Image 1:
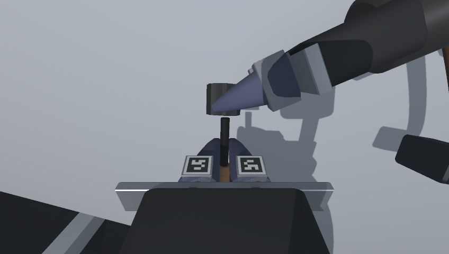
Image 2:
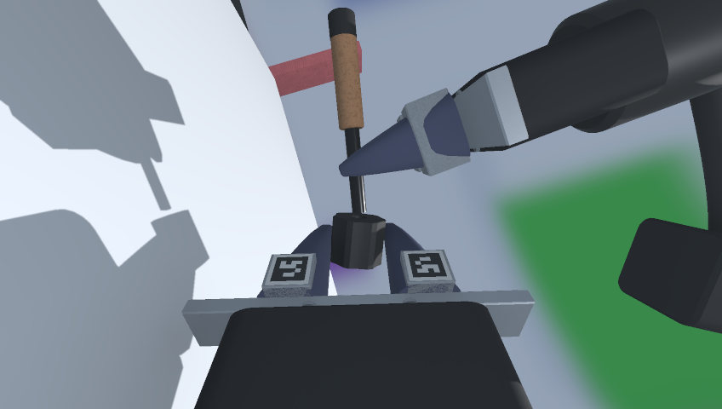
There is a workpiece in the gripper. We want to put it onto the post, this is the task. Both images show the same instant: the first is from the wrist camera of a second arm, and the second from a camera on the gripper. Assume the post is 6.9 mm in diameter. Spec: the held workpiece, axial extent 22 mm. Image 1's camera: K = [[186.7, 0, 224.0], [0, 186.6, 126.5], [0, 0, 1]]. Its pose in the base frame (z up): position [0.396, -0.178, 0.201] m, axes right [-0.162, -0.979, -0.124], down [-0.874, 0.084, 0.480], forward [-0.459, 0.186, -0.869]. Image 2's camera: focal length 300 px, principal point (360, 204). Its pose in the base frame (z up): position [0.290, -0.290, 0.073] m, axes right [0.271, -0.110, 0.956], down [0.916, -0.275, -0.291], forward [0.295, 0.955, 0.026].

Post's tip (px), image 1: (225, 118)
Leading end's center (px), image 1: (223, 114)
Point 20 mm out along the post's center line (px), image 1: (225, 91)
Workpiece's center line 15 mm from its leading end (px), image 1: (223, 94)
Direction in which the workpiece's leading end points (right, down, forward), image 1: [-0.03, 0.99, 0.12]
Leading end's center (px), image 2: (359, 217)
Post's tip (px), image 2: (359, 212)
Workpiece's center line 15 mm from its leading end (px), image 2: (356, 246)
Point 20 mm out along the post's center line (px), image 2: (363, 252)
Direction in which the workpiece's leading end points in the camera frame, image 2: [0.10, -0.99, -0.13]
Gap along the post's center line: 2.6 mm
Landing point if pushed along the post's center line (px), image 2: (359, 211)
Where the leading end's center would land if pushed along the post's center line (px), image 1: (223, 118)

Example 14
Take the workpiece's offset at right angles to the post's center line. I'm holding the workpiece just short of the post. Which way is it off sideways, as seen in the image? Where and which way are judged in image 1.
Left.

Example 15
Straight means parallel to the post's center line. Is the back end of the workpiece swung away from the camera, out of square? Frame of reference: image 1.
Yes

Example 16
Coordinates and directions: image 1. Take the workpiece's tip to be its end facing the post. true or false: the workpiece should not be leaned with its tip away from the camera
false

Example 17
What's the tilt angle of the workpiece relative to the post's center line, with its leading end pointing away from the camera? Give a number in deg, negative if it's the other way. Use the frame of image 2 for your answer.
-1
